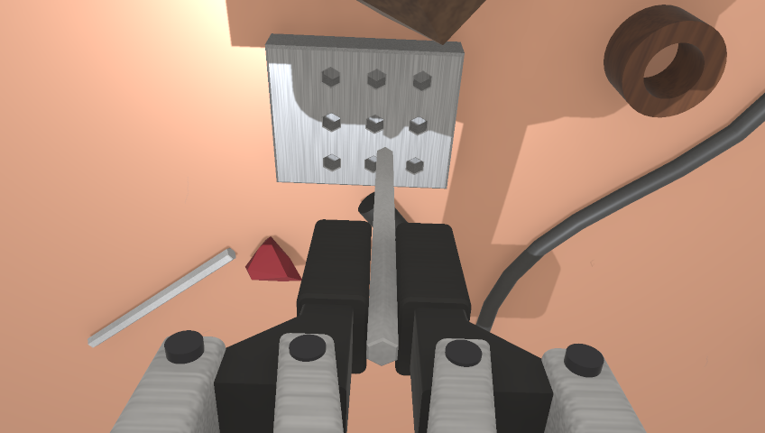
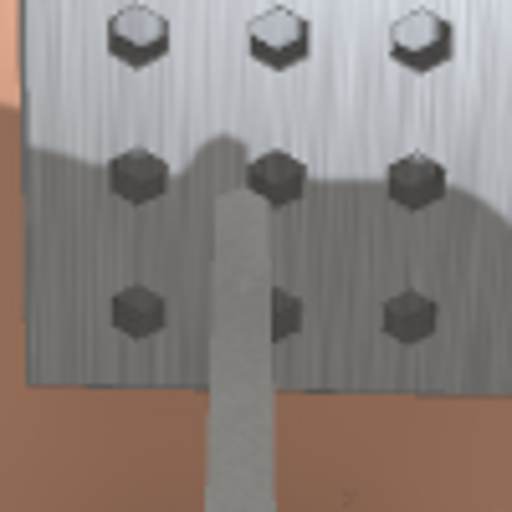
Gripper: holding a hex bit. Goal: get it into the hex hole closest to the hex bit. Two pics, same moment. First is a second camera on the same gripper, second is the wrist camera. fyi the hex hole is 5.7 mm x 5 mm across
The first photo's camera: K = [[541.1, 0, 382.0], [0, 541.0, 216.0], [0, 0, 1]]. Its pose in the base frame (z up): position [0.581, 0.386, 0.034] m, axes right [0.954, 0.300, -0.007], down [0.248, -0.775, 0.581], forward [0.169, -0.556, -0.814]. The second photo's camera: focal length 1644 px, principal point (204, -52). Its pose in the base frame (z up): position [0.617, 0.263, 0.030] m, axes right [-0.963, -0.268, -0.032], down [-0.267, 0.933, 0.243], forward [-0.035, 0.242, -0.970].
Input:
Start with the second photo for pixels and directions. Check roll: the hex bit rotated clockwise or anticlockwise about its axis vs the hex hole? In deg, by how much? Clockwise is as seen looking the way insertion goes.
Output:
0°
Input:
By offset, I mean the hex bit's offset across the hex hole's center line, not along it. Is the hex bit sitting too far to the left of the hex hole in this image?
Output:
Yes
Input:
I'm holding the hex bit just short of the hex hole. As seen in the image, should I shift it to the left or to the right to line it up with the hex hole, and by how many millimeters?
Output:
To the right, 3.0 mm
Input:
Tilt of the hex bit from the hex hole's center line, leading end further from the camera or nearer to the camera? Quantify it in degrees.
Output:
Nearer, 9°
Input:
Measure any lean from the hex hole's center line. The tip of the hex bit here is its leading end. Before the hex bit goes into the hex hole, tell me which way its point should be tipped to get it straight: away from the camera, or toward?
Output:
Away
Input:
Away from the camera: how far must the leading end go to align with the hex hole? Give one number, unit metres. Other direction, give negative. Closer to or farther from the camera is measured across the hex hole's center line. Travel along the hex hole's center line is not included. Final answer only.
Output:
0.0028
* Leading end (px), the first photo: (384, 155)
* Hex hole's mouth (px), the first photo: (374, 124)
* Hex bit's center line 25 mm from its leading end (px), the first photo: (384, 190)
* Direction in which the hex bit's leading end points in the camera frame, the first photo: [0.01, -0.44, 0.90]
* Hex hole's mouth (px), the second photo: (276, 181)
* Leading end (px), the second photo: (242, 209)
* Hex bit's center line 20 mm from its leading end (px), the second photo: (241, 359)
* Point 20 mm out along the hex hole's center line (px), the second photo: (279, 275)
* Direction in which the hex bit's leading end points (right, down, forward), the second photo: [0.02, -0.40, 0.92]
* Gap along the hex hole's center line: 0.0134 m
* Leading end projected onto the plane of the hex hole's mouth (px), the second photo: (243, 152)
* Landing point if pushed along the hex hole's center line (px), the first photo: (384, 133)
